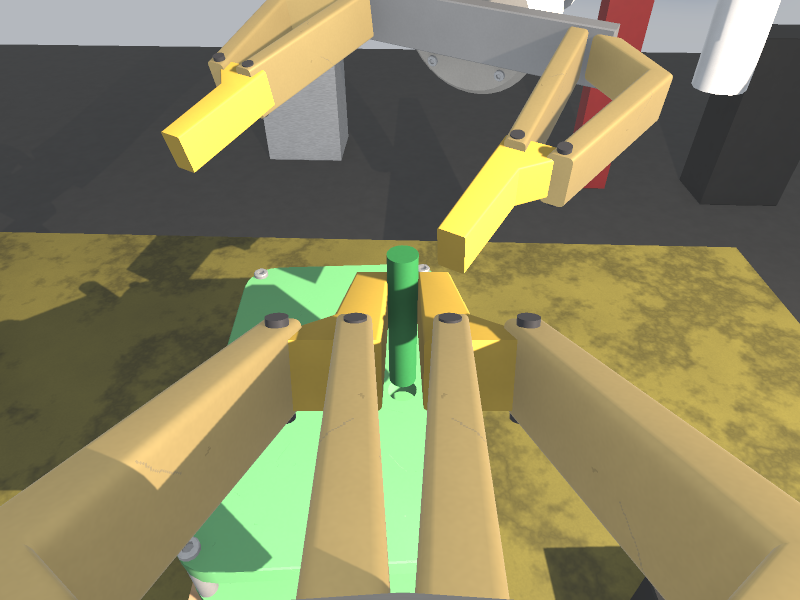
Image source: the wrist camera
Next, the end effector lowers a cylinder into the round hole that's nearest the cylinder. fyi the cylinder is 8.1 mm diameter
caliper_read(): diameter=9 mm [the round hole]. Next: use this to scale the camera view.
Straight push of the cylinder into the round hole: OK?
Yes. It's lined up and straight, so guide it straight in.
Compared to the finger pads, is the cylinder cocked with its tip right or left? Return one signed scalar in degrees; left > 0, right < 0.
0
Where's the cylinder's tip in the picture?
[402, 377]
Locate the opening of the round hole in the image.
[402, 389]
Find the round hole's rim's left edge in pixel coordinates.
[387, 389]
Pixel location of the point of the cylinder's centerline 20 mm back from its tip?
[402, 328]
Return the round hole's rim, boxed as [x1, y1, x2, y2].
[387, 379, 416, 401]
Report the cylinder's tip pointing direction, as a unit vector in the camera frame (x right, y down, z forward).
[0.00, 0.78, 0.63]
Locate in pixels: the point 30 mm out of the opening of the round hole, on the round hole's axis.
[402, 316]
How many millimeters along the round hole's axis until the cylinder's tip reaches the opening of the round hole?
5.8 mm
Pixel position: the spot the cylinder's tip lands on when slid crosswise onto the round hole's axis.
[402, 377]
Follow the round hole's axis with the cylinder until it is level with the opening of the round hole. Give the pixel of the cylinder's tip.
[402, 389]
